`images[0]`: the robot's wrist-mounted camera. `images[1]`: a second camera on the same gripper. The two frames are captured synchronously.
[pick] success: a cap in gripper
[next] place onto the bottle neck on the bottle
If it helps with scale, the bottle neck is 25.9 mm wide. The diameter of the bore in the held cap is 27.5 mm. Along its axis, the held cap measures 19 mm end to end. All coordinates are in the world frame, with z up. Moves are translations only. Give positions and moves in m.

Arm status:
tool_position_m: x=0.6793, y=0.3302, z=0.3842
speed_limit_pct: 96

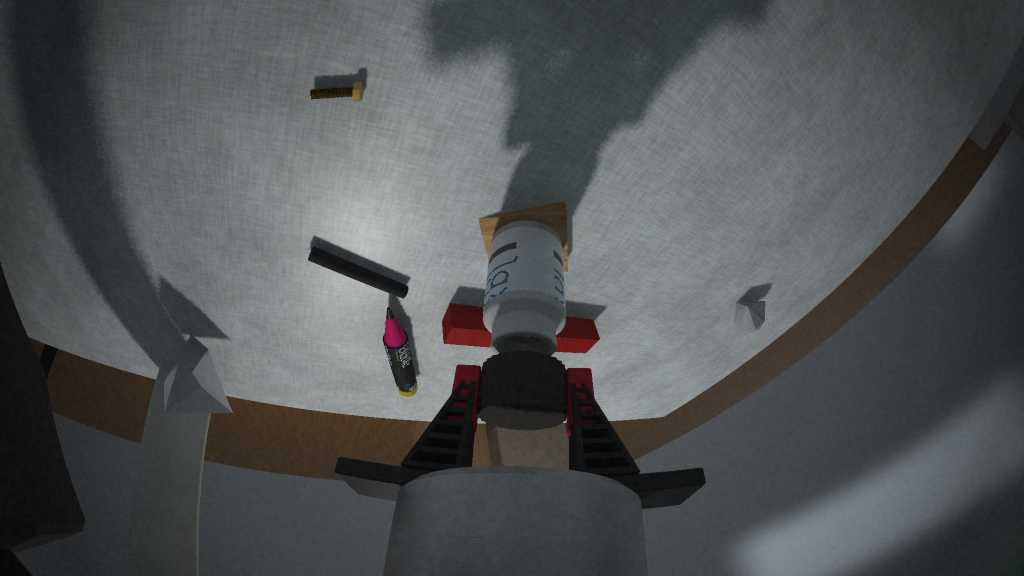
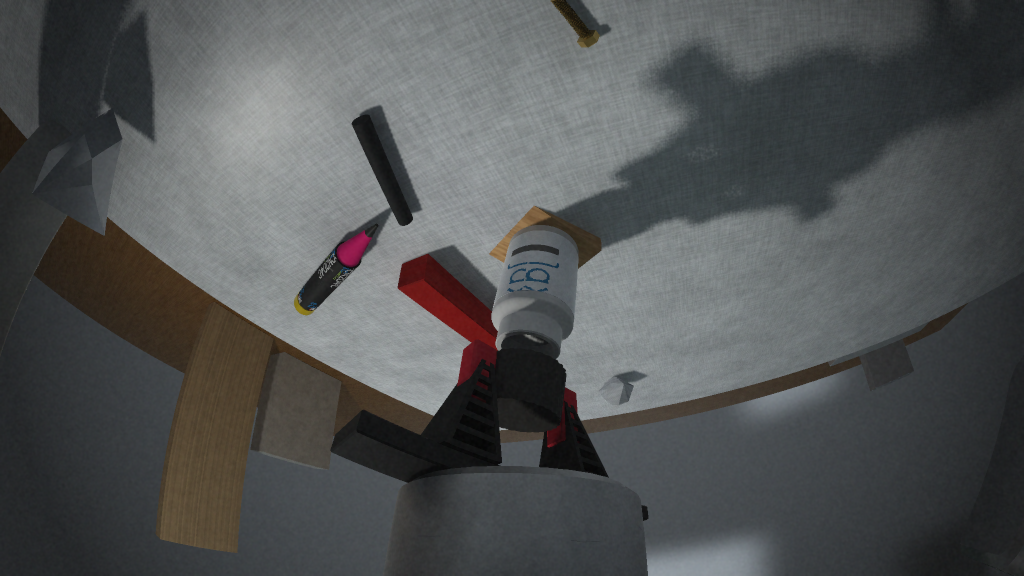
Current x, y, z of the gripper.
x=0.6793, y=0.3302, z=0.3842
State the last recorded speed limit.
96%
